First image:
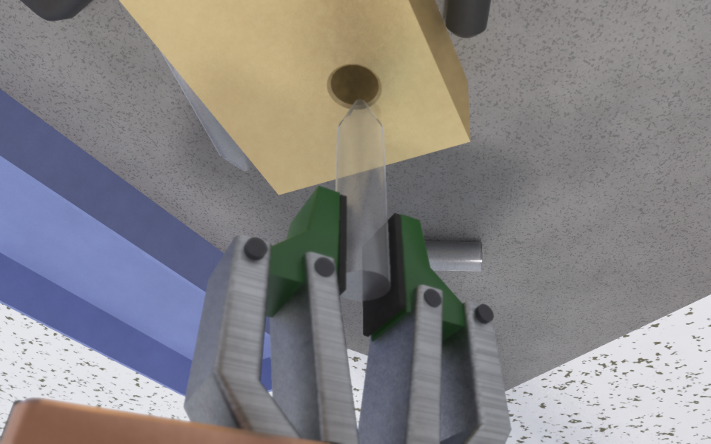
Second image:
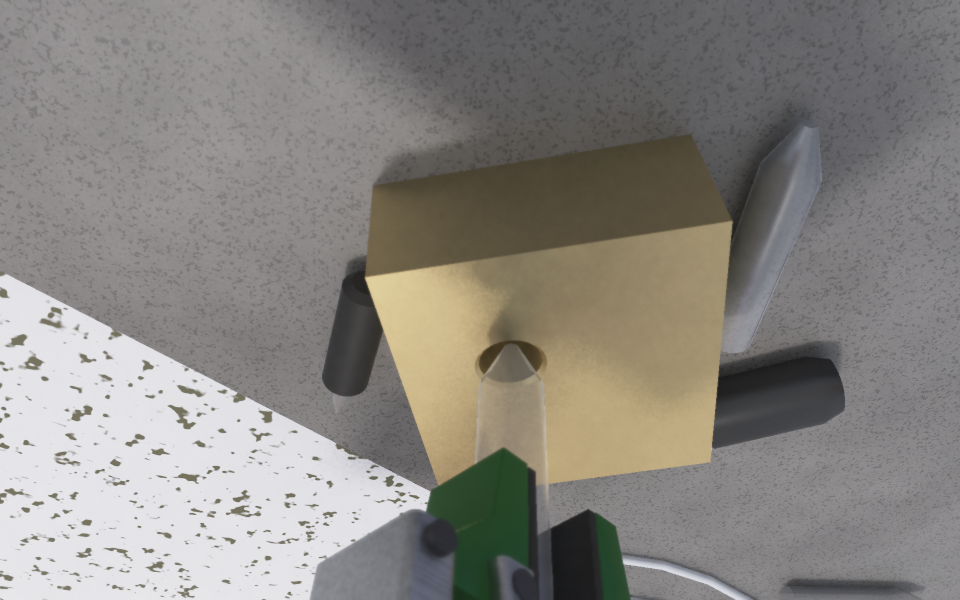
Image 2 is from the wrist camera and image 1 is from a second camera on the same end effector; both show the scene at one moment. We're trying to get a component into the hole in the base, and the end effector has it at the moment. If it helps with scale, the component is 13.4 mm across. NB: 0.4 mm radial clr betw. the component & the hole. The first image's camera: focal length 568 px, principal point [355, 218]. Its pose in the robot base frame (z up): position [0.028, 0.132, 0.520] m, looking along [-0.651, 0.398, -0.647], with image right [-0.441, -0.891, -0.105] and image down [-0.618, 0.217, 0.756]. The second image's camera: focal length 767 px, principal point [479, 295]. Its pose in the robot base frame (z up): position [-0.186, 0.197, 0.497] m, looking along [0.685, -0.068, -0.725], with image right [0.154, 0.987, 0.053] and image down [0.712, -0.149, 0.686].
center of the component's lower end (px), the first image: [360, 103]
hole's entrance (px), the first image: [354, 87]
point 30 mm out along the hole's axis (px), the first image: [342, 157]
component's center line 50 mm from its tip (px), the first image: [361, 238]
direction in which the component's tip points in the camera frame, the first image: [0.00, -0.79, 0.61]
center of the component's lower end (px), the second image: [511, 349]
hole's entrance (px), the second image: [510, 365]
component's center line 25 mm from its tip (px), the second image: [511, 437]
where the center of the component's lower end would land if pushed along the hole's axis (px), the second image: [511, 347]
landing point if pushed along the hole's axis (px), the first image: [360, 102]

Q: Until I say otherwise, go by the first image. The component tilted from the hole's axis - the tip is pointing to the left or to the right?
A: left

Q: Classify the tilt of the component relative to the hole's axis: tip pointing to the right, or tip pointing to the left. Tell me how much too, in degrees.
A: left, 6 degrees

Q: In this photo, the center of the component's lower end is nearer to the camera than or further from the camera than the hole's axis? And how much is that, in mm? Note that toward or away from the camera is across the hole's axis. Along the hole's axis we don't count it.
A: further, 5.1 mm

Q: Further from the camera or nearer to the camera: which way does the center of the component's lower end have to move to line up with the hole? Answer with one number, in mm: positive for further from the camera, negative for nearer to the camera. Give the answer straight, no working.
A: -5.1

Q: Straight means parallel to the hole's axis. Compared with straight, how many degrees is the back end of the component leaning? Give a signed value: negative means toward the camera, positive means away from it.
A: +2°

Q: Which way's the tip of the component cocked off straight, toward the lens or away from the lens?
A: Toward

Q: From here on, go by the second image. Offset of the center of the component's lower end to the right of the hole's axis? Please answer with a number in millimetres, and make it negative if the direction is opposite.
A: +0.5
